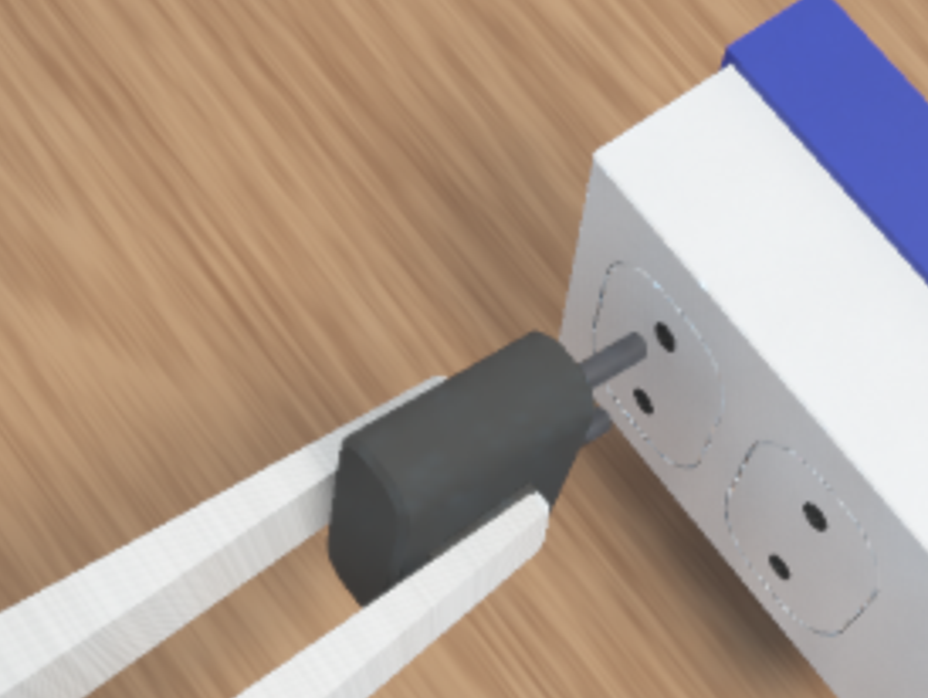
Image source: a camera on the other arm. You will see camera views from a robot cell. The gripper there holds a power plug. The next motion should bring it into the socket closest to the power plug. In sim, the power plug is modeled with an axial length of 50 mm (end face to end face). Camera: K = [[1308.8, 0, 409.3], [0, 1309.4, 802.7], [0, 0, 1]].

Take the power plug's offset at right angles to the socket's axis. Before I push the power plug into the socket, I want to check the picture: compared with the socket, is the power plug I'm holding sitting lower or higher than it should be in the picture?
higher

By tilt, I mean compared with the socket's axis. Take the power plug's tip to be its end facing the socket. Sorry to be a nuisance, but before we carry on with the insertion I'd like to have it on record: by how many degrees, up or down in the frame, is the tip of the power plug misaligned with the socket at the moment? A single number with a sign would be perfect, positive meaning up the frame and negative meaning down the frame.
-3°

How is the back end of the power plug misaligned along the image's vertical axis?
Tilted up

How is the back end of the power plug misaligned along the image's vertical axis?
Tilted up

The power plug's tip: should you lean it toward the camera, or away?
toward
